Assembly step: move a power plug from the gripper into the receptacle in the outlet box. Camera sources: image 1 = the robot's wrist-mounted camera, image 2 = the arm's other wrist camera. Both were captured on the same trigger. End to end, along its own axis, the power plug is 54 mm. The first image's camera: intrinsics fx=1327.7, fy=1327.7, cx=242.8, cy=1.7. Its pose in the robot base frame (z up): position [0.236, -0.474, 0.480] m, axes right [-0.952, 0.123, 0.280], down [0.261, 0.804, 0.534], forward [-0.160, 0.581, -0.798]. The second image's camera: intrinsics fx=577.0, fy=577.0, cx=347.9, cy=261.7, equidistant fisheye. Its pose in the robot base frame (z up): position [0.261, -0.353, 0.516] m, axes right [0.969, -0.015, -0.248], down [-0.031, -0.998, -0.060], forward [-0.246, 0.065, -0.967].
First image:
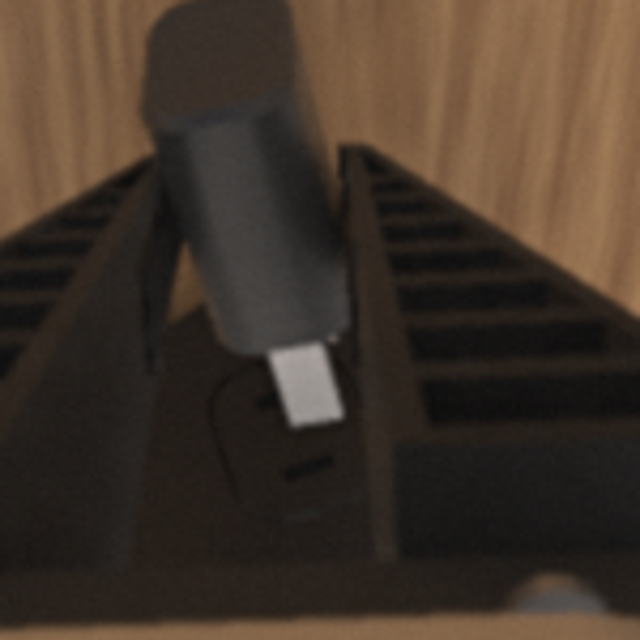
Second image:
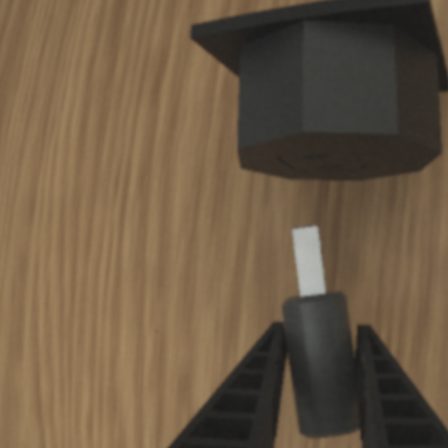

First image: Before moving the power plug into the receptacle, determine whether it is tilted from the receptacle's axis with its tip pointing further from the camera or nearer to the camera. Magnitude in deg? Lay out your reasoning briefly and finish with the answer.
If it were straight, the power plug would be seen about 38° from end-on
It's seen about 42° from end-on
Its rear end leans 42 - 38 = 4° further from the camera, so its tip points nearer to the camera
Final answer: nearer, 4°
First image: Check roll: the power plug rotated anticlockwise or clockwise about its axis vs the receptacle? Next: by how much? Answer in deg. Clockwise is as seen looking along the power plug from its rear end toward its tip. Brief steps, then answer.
Across its tip, its midline runs from x=291, y=382 to x=339, y=374
Matched to the receptacle, that would run from x=292, y=387 to x=338, y=369
So it's rolled about 16° clockwise
Final answer: clockwise, 16°
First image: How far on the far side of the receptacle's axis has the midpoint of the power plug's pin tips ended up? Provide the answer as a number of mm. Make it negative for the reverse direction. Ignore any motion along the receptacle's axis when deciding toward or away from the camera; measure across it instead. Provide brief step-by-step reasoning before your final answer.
The first image: tip at x=315, y=378, receptacle at x=293, y=431
The second image: tip at x=305, y=228, receptacle at x=322, y=161
Let g be the gap along the axis, d the offset away from the first image's camera, and s the offset to the right in the first image
s ≈ 4.0 mm
In the first image it looks 6.0 mm out along the axis: 0.59 g + 0.8 d - 0.01 s = 6.0
In the second image it looks 17.6 mm out along the axis: 0.97 g + 0.24 d + 0.02 s = 17.6
Solving: g = 19.8 mm, d = -7.1 mm
Final answer: -7.1
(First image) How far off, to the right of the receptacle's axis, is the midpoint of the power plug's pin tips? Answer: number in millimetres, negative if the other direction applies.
4.0
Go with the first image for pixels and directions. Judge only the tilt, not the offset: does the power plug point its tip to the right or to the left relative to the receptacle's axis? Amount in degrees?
right, 6°
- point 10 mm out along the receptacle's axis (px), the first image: x=286, y=386
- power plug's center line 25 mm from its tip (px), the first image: x=273, y=239
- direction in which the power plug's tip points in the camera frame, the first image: [0.23, 0.82, 0.53]
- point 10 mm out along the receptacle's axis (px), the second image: x=323, y=196
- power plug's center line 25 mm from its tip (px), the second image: x=317, y=321
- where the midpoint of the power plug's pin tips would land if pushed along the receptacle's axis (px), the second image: x=305, y=156
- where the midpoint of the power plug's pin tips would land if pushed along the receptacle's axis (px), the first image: x=328, y=469
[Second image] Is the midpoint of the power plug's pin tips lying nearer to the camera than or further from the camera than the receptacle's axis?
nearer
